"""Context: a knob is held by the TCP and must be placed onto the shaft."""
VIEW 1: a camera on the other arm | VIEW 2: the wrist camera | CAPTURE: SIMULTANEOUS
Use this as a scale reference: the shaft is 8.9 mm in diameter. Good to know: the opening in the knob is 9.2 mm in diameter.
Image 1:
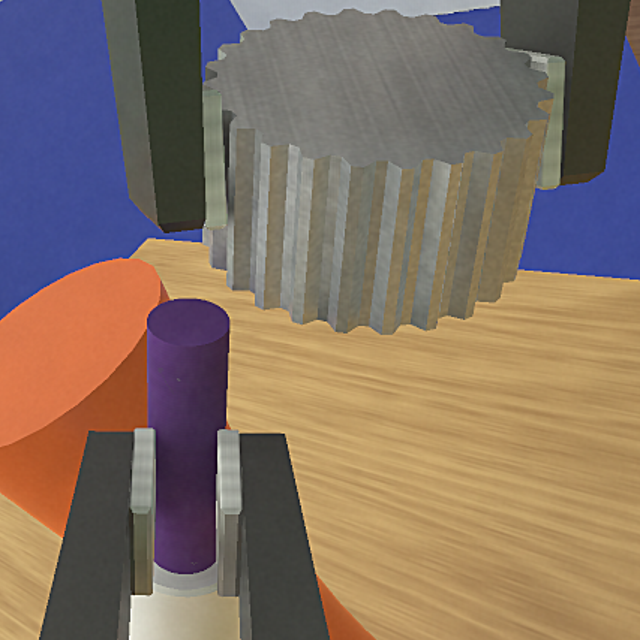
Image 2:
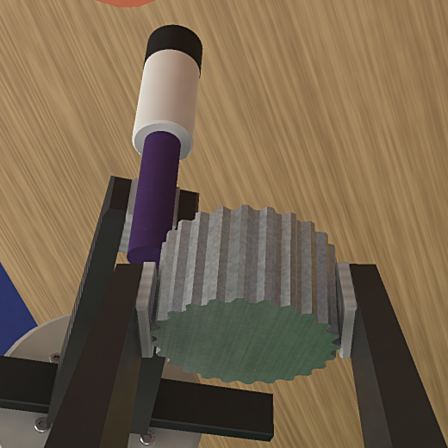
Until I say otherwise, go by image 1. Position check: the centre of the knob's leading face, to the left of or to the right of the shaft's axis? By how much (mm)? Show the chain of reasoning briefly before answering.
Leading end at (359, 237), shaft at (188, 321)
Gap along the axis ≈ 3.8 mm
Pushed straight on, it lands at (356, 265)
Its miss has a component of 163.4 px to the right
Scale that way ≈ 9.06 px/mm
Offset = 163.4 / 9.06 = 18.0 mm
Final answer: 18.0 mm right
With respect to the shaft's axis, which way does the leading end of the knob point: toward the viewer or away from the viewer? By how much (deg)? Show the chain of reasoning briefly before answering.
Leading end at (359, 237)
10 mm back along its center line: (367, 160)
If it were straight, that would be at (368, 157)
The difference has a component of 2.2 px toward the viewer
At about 4.32 px/mm, that's 2.2 / 4.32 = 0.5 mm
Its rear end leans asin(0.5 / 10) = 3° that way, so its leading end points away from the viewer
Final answer: 3 deg away
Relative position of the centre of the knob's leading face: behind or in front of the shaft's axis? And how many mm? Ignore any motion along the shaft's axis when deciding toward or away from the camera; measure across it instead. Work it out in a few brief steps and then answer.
Image 1: leading end at (359, 237), shaft at (188, 321)
Image 2: leading end at (248, 258), shaft at (147, 258)
Let g be the gap along the axis, d the offset away from image 1's camera, and s the offset to the right in image 1
s ≈ 18.0 mm
In image 1 it looks 9.8 mm out along the axis: 0.81 g + 0.58 d - 0.05 s = 9.8
In image 2 it looks -2.5 mm out along the axis: 0.82 g - 0.57 d + 0.1 s = -2.5
Solving: g = 3.8 mm, d = 13.1 mm
Final answer: 13.1 mm behind
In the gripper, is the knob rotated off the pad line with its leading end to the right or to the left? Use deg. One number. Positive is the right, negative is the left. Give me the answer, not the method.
2
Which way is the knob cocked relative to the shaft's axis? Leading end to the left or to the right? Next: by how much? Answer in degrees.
1 deg right
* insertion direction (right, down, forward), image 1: [0.00, 0.81, 0.58]
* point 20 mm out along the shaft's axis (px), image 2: (137, 342)
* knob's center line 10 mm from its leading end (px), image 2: (246, 301)
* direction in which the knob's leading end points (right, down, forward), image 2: [0.04, -0.80, 0.60]
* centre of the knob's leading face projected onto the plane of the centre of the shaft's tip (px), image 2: (249, 243)
